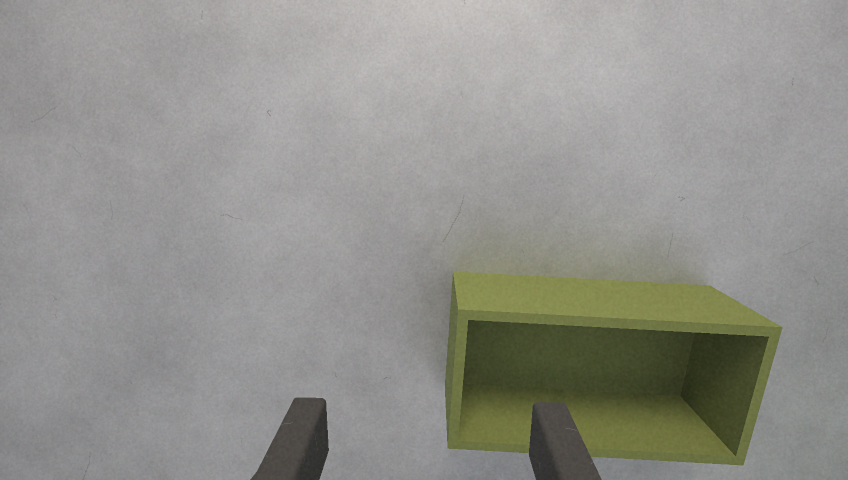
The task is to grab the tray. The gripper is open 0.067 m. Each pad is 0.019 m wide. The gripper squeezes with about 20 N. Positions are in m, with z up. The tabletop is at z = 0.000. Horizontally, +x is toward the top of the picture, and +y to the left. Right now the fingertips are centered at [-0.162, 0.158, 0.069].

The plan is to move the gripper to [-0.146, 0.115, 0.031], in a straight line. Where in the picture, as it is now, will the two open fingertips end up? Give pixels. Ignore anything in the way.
[453, 328] and [619, 331]

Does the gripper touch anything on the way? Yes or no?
Yes
